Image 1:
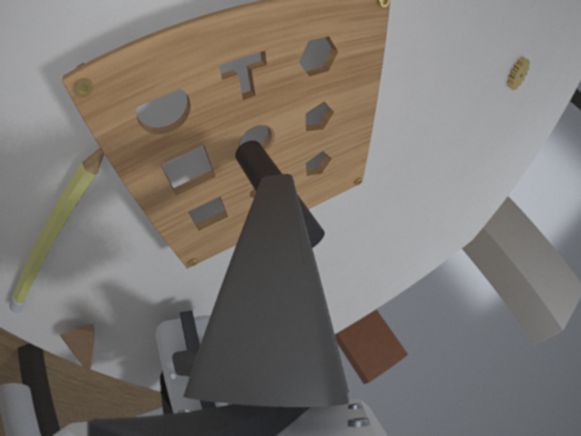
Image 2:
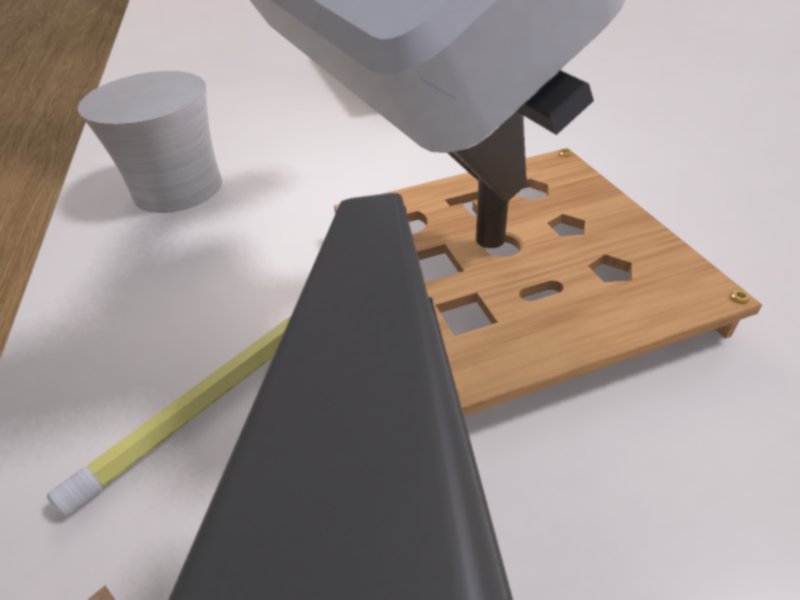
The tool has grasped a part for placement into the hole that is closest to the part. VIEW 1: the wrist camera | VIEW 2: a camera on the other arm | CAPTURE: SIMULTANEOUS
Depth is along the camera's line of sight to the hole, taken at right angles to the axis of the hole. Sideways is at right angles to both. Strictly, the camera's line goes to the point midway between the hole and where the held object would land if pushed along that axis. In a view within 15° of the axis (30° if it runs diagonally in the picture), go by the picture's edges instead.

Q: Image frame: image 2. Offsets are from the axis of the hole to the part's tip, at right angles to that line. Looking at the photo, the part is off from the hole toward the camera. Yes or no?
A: Yes
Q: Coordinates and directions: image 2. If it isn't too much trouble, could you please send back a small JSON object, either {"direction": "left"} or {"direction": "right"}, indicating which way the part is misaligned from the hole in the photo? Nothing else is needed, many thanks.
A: {"direction": "left"}
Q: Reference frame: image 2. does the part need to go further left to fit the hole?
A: no
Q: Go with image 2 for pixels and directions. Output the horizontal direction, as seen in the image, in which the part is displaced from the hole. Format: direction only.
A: left
